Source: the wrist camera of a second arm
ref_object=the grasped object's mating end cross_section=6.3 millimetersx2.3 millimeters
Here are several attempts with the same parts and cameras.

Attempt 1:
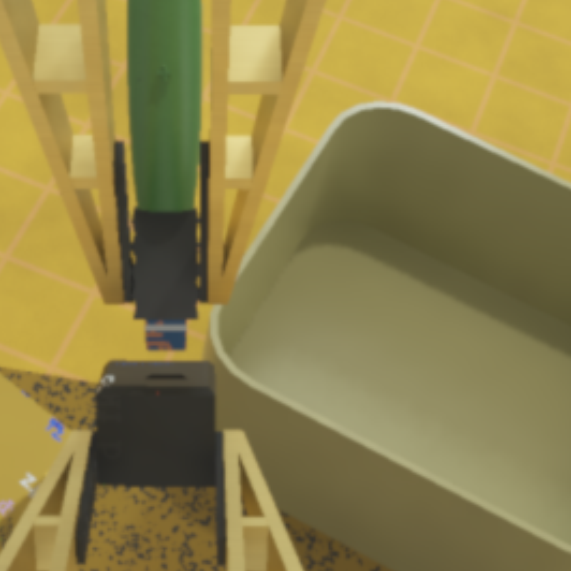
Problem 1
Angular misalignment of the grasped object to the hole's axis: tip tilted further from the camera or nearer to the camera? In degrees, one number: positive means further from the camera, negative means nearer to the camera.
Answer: 0
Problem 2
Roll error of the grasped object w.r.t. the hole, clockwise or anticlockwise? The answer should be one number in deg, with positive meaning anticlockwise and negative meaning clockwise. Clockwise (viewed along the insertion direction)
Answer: 0
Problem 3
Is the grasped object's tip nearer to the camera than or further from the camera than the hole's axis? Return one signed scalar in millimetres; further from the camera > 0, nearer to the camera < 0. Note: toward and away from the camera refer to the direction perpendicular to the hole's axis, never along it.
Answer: 0.0
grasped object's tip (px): [166, 348]
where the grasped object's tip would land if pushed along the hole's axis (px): [166, 376]

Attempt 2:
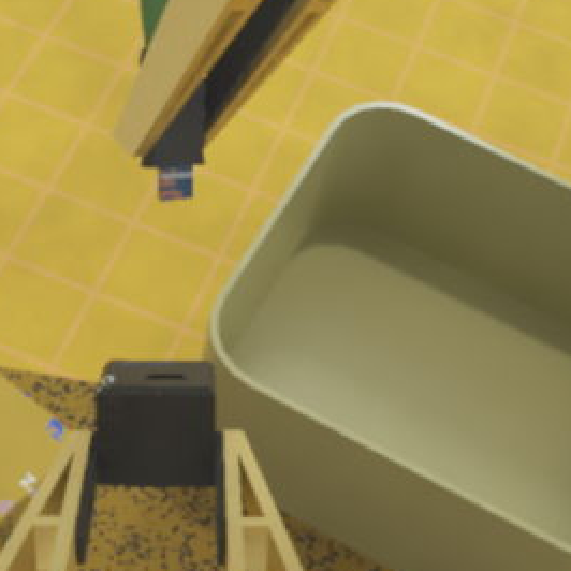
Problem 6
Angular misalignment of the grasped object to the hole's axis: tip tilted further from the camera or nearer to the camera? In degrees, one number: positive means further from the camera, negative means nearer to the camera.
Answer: 0
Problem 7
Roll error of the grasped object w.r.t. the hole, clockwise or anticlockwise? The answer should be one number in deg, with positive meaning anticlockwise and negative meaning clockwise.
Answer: 40
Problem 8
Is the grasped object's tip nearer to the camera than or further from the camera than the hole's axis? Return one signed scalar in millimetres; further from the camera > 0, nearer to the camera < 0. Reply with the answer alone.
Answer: 3.1
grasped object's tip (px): [173, 199]
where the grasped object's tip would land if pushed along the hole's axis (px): [173, 371]

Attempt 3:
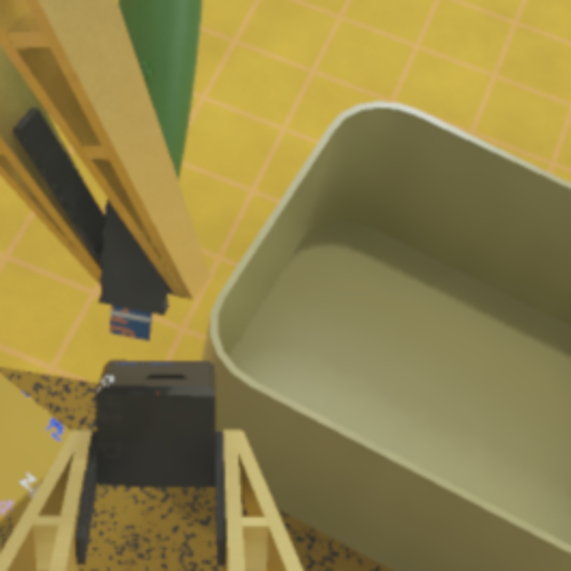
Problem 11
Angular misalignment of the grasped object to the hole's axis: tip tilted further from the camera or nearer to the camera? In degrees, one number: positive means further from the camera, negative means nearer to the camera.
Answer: 15
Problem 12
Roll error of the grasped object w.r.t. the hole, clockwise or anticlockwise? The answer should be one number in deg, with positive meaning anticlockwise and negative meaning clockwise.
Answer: -11
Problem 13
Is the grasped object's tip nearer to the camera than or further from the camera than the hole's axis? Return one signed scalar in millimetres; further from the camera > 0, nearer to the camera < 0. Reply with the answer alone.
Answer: -5.4
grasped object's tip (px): [130, 334]
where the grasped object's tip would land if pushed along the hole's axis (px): [131, 387]

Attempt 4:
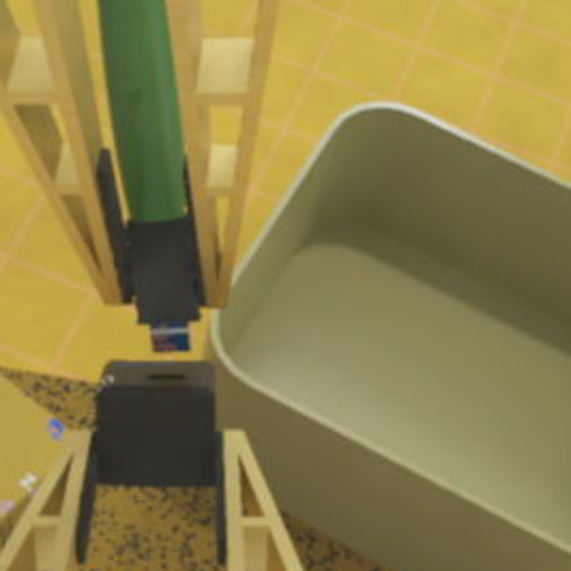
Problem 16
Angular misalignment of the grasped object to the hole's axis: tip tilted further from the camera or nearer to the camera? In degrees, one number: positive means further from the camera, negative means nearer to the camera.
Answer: 3
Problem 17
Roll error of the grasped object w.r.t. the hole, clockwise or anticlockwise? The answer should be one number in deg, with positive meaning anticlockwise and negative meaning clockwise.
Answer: -7
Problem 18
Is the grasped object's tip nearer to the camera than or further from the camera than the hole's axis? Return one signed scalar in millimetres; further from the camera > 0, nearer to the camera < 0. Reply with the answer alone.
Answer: 5.1
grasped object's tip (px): [172, 350]
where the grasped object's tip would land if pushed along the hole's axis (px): [172, 367]

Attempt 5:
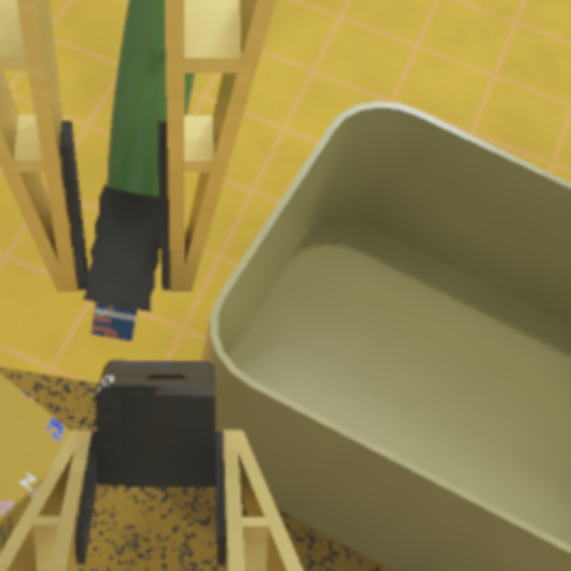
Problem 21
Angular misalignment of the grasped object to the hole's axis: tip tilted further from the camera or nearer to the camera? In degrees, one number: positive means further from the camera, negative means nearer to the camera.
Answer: -2
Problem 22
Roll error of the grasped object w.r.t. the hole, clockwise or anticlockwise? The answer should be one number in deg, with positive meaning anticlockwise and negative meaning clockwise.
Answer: 0
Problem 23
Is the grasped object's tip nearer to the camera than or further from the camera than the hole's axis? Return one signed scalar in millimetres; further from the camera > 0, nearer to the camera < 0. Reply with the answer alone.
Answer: -6.6
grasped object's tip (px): [111, 336]
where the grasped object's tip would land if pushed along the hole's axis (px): [112, 389]

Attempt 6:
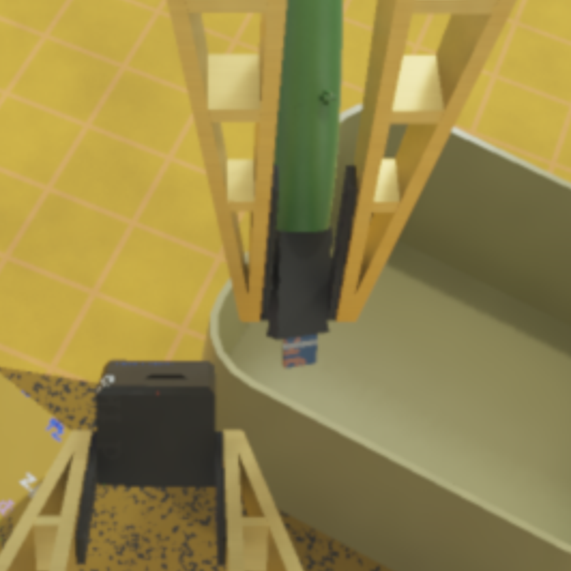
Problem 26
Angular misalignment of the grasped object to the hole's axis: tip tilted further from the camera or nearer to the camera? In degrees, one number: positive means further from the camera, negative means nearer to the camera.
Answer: 0
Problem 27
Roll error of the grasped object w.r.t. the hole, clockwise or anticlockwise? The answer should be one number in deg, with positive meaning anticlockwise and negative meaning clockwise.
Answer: 31
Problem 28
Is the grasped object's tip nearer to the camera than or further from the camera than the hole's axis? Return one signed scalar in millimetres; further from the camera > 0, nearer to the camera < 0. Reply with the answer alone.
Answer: 4.3
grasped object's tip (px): [296, 364]
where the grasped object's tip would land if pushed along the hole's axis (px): [296, 371]

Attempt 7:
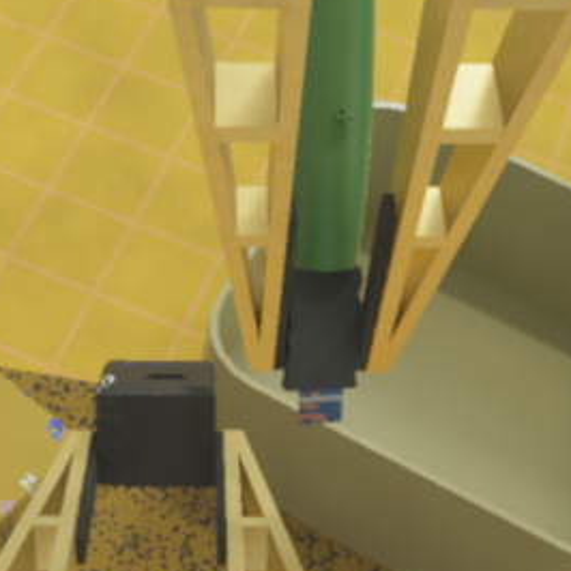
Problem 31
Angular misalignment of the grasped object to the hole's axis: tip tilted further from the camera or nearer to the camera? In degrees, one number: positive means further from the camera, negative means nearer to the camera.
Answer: 0
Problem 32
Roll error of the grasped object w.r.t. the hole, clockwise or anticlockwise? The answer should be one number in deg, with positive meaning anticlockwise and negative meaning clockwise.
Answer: 12
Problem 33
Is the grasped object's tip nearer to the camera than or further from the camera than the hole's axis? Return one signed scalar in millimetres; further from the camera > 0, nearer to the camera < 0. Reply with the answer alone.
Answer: -21.3
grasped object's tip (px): [317, 420]
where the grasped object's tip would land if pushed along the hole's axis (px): [317, 421]

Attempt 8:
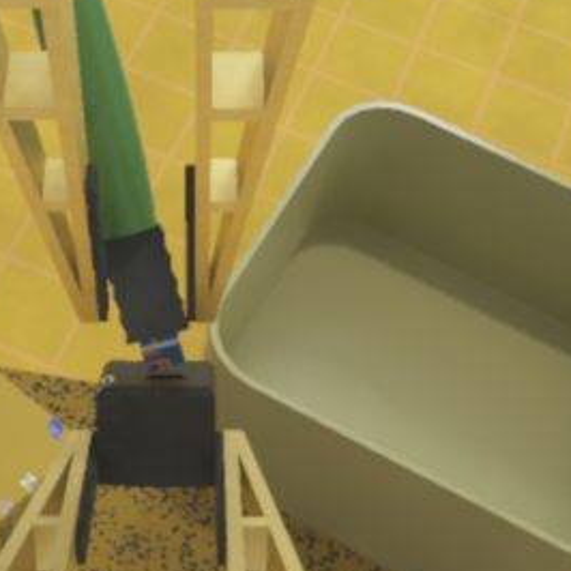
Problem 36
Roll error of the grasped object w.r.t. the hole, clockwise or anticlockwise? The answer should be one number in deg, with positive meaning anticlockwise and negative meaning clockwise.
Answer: 0
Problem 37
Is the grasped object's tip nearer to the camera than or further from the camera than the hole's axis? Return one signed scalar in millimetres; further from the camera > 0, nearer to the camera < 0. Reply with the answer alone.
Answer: 1.3
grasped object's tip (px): [166, 364]
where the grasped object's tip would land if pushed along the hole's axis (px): [166, 374]
